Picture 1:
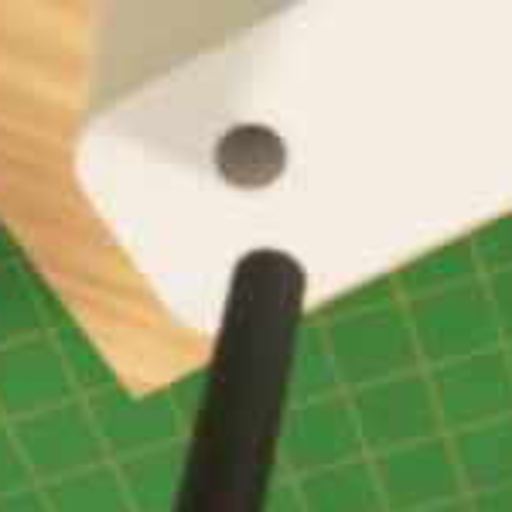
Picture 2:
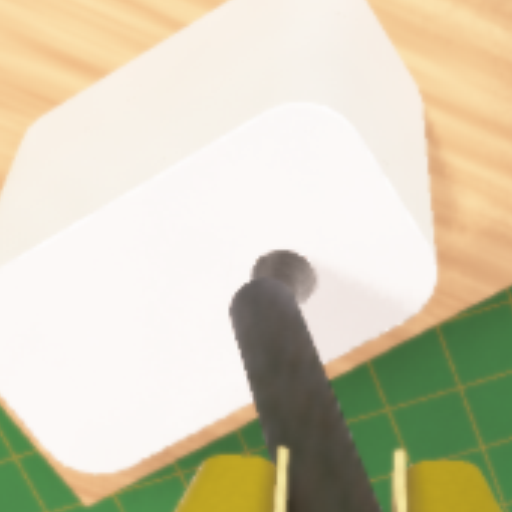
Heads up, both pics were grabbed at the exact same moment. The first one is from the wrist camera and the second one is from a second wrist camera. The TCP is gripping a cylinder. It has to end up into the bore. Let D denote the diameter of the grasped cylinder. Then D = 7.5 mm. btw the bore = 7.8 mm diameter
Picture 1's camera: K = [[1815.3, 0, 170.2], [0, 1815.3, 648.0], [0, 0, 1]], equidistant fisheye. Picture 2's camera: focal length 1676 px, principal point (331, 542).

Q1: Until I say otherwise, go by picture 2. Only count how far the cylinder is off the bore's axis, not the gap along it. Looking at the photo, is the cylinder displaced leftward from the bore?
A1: Yes
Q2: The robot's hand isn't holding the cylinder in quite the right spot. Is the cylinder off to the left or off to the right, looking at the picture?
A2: It's off to the left.
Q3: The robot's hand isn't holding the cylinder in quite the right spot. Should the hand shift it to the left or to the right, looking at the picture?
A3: It should shift it to the right.
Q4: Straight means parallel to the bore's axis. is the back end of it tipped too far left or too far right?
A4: right
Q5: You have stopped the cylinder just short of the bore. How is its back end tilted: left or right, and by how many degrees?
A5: Right, 8.5°
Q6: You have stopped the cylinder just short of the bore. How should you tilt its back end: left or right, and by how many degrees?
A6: Left, 8.5°
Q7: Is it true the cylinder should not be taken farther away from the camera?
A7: No
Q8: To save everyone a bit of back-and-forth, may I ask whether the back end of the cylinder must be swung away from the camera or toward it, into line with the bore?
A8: Away
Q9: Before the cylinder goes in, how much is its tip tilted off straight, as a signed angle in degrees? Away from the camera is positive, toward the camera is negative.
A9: +9.7°
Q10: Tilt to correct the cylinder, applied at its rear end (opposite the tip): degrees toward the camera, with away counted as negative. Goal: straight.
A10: -9.7°
